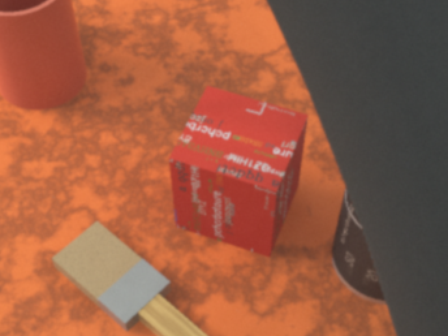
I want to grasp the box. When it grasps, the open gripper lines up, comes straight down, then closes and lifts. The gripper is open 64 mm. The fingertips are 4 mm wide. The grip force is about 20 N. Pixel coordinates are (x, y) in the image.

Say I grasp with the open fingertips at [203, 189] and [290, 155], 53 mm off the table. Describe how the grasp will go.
A finger hits the box on the way in.
